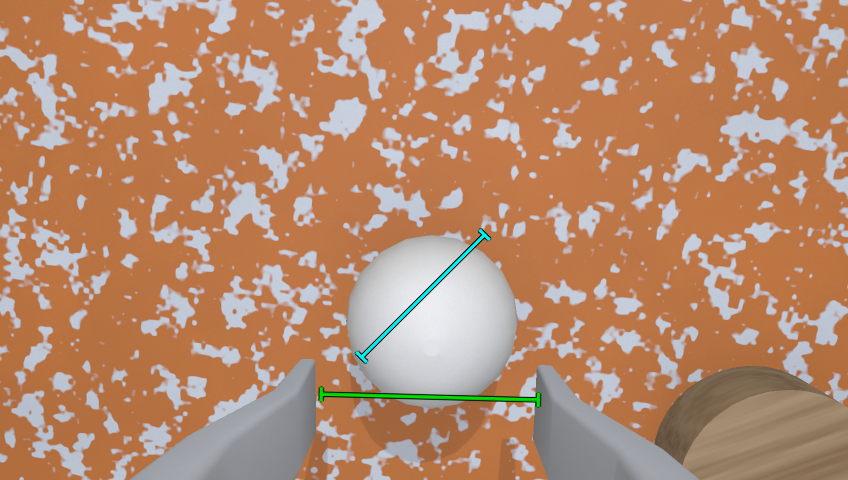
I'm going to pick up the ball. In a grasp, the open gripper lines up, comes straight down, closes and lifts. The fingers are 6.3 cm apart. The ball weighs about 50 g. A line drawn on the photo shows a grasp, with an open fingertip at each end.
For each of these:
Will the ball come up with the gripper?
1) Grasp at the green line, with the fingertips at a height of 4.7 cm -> No
